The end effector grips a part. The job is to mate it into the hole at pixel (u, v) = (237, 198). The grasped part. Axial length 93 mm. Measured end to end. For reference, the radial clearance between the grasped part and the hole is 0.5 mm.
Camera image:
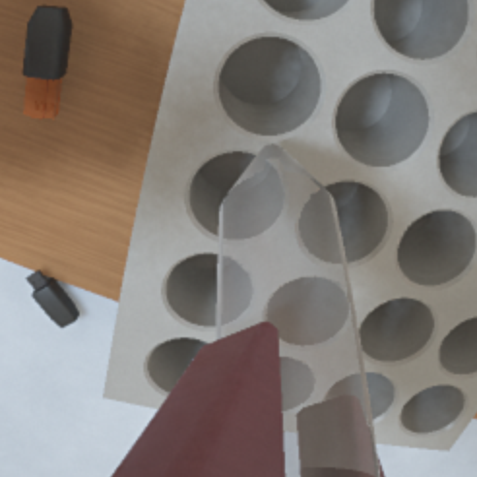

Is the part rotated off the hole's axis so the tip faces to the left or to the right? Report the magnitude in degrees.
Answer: 4 degrees right

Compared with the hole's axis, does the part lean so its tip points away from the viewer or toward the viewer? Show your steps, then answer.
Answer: If it were straight, the part would be seen about 19° from end-on
It's seen about 37° from end-on
Its rear end leans 37 - 19 = 18° away from the viewer, so its tip points toward the viewer
Final answer: toward

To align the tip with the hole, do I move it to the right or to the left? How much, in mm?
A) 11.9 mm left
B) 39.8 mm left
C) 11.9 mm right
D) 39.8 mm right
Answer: A

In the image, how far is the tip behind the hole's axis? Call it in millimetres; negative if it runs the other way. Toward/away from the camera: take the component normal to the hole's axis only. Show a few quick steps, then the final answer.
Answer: Tip at (272, 154), hole at (237, 198)
Gap along the axis ≈ 9.6 mm
Pushed straight in, it lands at (269, 144)
Its miss has a component of 49.4 px toward the viewer
Scale that way ≈ 3.14 px/mm
Offset = 49.4 / 3.14 = 15.7 mm
Final answer: -15.7
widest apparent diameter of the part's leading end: 26 px
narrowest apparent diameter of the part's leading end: 20 px
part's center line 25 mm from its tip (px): (277, 216)
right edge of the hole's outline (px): (284, 191)
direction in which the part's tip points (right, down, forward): [0.00, -0.75, 0.66]
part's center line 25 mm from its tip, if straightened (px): (281, 187)
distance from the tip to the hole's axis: 19.8 mm
